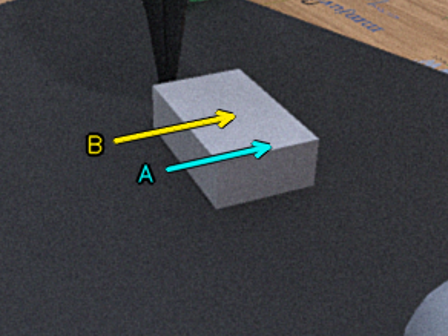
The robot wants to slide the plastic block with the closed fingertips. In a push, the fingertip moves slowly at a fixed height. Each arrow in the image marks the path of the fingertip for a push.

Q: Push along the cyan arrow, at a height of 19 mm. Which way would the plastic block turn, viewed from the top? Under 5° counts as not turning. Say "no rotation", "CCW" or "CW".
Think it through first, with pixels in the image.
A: The push goes from (168, 169) to (267, 146).
In the image, it goes mostly right.
The center of mass is at (228, 132). Projected to the push's height, it's at (229, 124).
The push's line passes below the center of mass.
Pushing right, below the center of mass, turns it counterclockwise.
Answer: CCW
